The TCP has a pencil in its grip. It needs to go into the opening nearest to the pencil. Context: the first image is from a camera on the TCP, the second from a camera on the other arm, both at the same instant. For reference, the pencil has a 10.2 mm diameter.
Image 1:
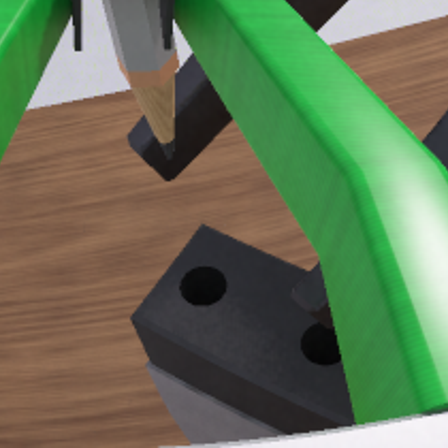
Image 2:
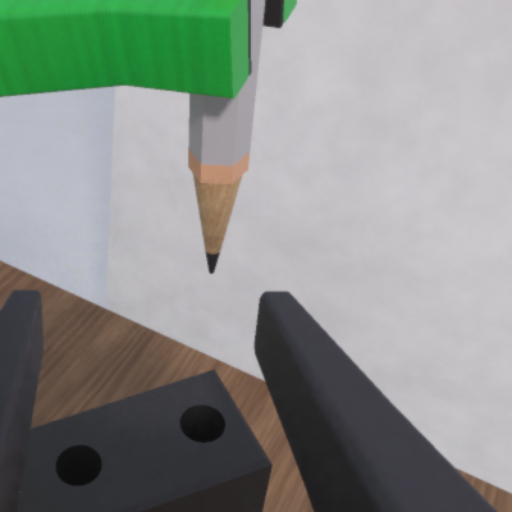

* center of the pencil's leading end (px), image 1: [170, 157]
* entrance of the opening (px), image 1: [203, 286]
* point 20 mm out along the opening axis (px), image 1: [192, 243]
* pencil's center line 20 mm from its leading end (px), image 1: [153, 85]
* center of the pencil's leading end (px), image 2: [211, 272]
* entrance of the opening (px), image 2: [202, 423]
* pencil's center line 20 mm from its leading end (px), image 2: [216, 188]
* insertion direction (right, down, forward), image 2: [0.07, 0.70, 0.71]
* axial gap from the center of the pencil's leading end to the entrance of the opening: 51.8 mm
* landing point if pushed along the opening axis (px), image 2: [201, 423]
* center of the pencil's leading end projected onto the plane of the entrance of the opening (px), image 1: [203, 286]
